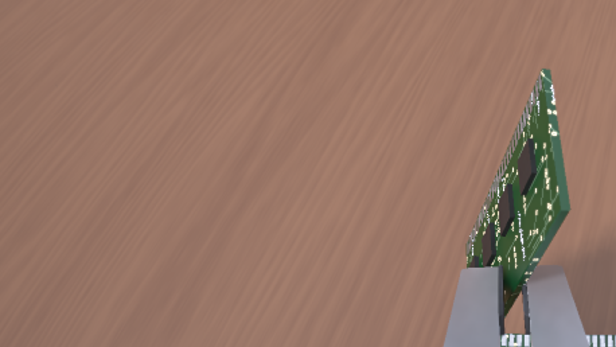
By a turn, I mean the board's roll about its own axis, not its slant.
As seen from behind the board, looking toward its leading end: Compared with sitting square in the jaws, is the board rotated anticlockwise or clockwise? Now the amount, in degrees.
Clockwise, 16.7°

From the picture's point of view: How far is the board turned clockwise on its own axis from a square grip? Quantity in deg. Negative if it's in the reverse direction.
+16.7

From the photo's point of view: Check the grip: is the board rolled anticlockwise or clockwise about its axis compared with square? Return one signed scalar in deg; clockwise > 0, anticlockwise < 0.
+16.7
